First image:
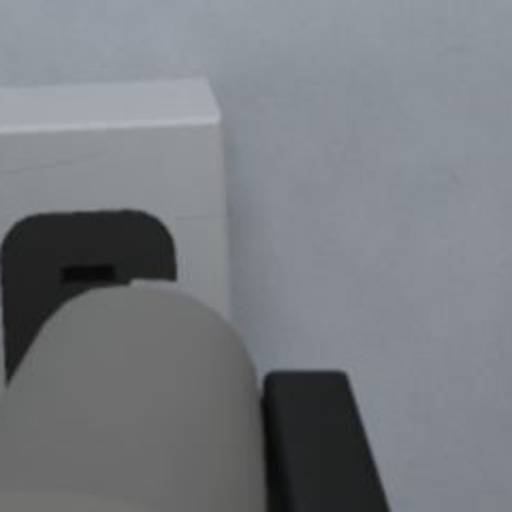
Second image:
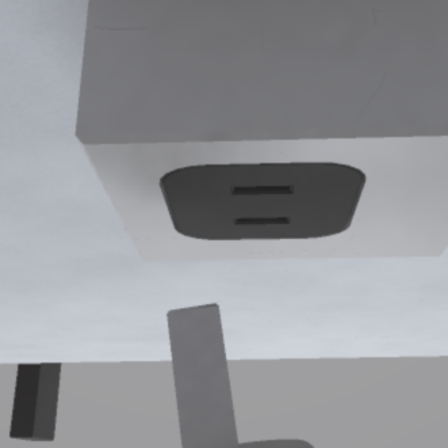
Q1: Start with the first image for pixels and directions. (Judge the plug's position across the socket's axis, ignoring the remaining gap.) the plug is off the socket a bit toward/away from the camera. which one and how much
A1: toward, 4.1 mm
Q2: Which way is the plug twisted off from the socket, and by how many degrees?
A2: Clockwise, 2°
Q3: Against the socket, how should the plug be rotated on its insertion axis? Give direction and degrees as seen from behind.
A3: Anticlockwise 2°
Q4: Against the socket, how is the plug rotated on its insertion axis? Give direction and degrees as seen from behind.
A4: Clockwise 2°
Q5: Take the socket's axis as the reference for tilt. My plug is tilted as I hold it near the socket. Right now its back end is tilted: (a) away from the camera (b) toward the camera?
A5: b
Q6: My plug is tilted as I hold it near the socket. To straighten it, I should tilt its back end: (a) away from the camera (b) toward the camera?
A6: a
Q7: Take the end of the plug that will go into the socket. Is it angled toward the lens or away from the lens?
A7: Away from the lens
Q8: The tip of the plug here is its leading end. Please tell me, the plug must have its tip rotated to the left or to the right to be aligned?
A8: To the left.
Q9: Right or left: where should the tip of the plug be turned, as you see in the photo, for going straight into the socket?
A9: left
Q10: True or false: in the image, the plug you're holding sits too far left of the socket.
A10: False
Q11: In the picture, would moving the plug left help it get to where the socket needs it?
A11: Yes
